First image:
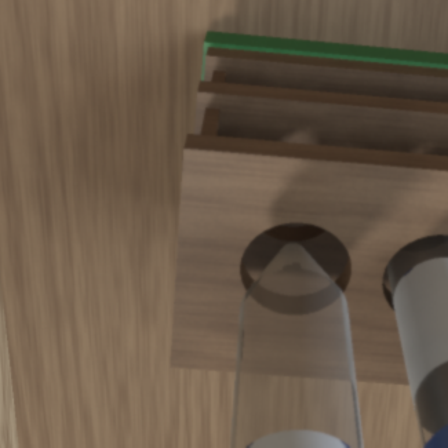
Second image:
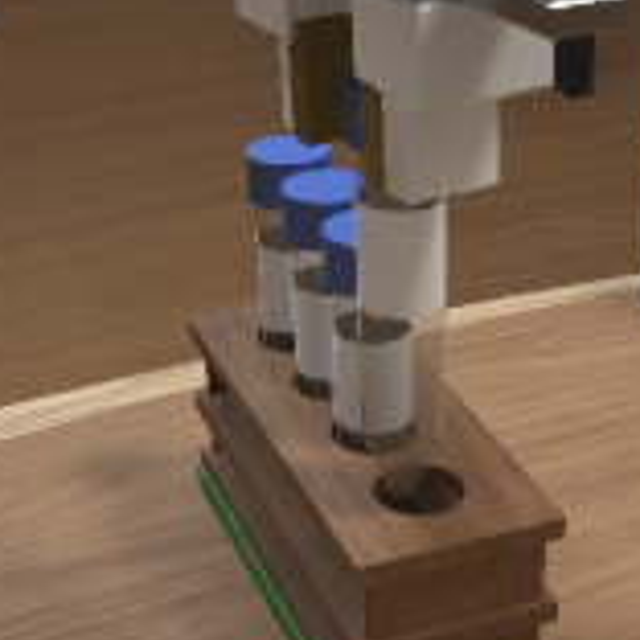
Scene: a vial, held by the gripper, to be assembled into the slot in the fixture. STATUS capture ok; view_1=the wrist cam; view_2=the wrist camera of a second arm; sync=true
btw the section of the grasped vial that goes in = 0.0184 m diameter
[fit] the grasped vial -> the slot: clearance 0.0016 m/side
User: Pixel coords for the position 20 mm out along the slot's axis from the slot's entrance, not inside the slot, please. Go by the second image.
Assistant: (419, 415)

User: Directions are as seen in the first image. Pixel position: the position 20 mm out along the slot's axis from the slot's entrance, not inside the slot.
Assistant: (297, 345)

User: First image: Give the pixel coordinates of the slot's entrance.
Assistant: (295, 270)

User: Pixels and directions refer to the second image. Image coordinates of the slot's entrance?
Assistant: (418, 489)

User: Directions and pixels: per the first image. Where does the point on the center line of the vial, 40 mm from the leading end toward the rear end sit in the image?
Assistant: (296, 427)

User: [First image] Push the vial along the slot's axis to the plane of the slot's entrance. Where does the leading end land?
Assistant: (292, 248)

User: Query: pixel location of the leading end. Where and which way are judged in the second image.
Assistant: (401, 491)

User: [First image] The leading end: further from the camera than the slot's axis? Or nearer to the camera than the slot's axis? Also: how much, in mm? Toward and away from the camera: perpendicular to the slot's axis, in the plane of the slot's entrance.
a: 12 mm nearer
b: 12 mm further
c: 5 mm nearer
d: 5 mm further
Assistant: c

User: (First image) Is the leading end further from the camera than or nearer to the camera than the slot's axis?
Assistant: Nearer

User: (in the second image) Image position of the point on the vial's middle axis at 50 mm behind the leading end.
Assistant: (400, 295)

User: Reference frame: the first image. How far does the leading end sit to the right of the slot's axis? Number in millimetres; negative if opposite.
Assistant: -1

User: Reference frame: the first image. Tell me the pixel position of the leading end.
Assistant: (292, 253)

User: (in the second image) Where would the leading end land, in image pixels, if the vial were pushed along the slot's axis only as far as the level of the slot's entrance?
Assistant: (401, 496)

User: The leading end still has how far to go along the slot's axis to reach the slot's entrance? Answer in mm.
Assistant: 2 mm

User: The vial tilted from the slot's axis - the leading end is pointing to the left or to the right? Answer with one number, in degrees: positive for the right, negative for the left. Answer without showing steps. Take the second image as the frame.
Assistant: 0
